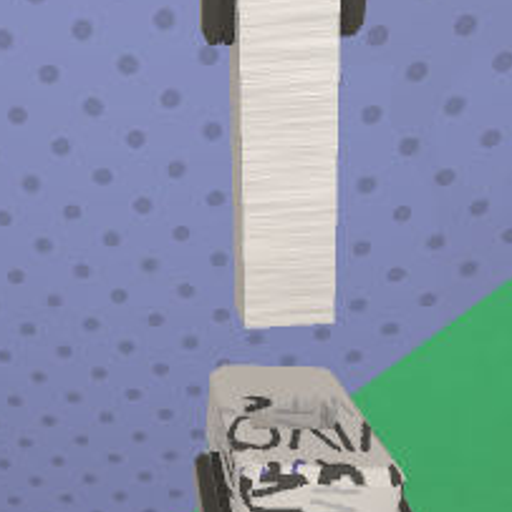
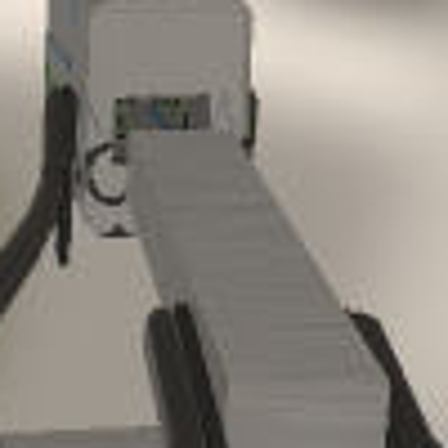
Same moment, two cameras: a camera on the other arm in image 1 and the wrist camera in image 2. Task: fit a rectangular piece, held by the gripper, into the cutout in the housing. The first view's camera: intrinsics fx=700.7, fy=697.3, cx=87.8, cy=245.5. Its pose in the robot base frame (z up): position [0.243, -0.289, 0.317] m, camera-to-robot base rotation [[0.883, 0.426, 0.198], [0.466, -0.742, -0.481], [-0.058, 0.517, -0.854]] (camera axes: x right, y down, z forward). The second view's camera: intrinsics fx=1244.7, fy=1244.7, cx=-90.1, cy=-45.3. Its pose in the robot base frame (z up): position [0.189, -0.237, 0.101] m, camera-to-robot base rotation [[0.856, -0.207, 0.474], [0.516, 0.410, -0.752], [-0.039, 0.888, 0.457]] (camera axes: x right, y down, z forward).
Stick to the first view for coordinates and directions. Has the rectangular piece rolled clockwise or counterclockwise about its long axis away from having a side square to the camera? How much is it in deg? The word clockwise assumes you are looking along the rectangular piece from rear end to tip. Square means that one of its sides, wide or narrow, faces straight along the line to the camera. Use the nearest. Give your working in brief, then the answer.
Across its tip, its midline runs from [240, 316] to [325, 311]
Square to the camera, that would run from [239, 313] to [326, 314]
So it's rolled about 13° counterclockwise
Answer: Counterclockwise, 13°

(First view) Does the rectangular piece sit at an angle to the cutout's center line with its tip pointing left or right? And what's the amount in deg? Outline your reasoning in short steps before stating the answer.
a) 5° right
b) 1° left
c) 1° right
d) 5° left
Tip at [282, 314]
50 mm back along its center line: [281, 28]
If it were straight, that would be at [311, 27]
The difference has a component of 29.3 px left
At about 6.4 px/mm, that's 29.3 / 6.4 = 4.6 mm
Its rear end leans asin(4.6 / 50) = 5° that way, so its tip points right
Answer: a
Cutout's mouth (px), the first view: [288, 412]
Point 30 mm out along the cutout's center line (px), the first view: [305, 260]
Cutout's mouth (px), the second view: [162, 130]
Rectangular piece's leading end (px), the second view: [178, 165]
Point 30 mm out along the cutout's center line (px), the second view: [217, 204]
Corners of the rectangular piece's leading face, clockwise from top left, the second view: [129, 129], [232, 131], [228, 200], [125, 198]
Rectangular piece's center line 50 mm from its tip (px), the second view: [260, 337]
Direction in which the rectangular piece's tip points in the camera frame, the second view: [0.03, -0.21, 0.98]
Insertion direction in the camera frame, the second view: [-0.06, -0.21, 0.98]
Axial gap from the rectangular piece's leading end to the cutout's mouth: 19.1 mm
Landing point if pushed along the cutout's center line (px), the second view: [146, 121]
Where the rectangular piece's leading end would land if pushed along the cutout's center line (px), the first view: [273, 407]
